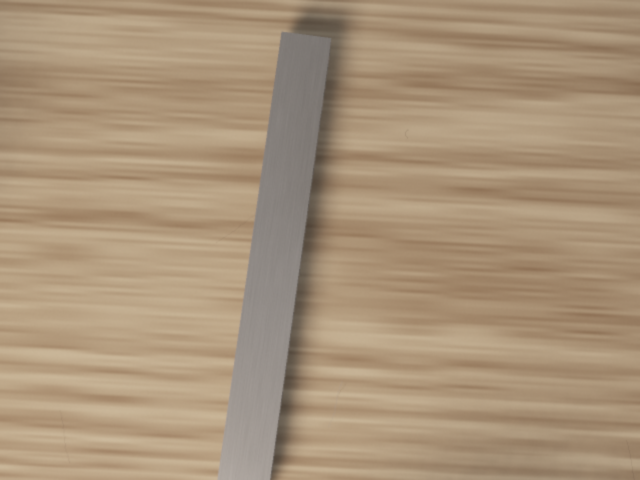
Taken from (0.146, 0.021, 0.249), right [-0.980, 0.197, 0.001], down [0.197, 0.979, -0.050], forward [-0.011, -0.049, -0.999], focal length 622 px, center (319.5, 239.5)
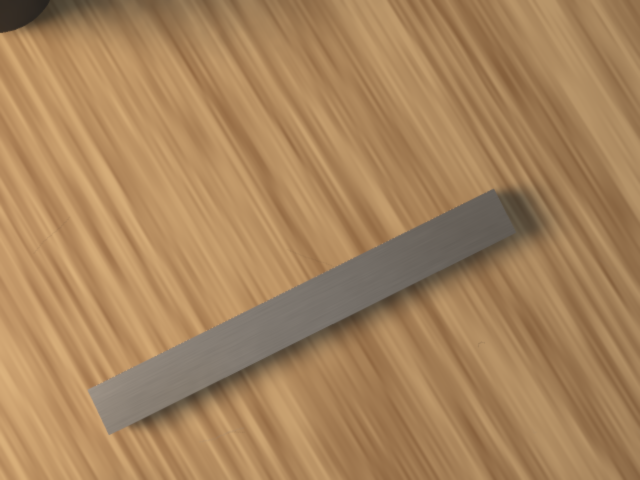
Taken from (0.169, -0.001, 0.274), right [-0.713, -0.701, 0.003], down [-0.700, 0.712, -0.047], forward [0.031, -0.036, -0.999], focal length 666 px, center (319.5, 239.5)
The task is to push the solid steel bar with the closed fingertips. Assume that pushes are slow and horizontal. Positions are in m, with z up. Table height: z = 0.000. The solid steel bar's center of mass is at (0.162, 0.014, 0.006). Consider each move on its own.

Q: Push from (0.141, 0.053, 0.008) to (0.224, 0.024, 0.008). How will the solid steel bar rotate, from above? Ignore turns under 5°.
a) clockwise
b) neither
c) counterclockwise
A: a

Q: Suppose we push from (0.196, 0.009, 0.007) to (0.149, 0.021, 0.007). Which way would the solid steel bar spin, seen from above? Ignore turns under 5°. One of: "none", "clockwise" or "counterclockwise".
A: counterclockwise

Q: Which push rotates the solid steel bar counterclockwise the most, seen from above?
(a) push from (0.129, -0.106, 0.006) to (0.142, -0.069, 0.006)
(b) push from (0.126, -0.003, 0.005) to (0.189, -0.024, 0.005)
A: (b)

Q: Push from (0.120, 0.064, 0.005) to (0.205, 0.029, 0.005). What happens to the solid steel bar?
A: It slides, and turns clockwise by about 35° (seen from above).

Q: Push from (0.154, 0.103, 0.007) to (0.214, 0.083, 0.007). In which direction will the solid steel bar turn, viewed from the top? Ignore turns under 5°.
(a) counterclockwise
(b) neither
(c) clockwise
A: c
